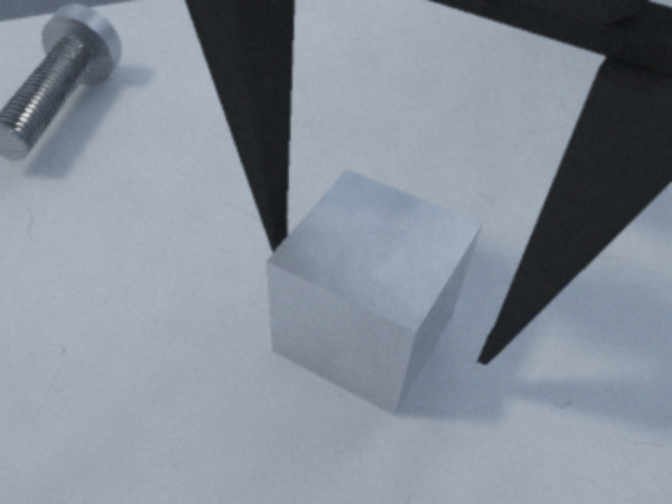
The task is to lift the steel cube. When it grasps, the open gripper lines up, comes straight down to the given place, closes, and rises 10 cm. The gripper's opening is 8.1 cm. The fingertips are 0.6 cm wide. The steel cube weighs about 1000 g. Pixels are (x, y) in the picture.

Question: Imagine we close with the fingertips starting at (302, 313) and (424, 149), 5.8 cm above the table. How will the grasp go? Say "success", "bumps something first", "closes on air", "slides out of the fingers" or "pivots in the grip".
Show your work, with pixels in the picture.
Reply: Way in: clear.
Between the pads: nothing. They close 0.8 cm short of it.
Answer: closes on air
